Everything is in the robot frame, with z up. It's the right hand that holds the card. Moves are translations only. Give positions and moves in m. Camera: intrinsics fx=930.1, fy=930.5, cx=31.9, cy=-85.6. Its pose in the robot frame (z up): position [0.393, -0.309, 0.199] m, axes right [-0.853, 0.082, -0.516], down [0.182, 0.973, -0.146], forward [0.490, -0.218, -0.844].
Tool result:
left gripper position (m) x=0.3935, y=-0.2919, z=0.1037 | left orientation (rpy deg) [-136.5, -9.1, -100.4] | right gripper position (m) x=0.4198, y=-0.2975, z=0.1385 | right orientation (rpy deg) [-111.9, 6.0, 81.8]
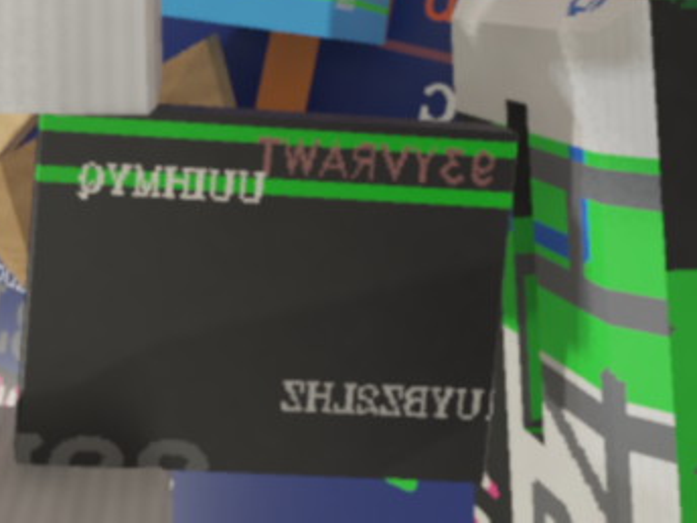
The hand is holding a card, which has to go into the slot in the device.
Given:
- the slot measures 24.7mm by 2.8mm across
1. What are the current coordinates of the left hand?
x=0.3935, y=-0.2919, z=0.1037
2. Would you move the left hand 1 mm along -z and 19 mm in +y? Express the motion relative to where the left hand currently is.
x=0.0000, y=0.0190, z=-0.0010
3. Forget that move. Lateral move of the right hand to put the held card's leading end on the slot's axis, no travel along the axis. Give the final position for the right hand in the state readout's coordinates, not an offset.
x=0.4231, y=-0.2987, z=0.1336
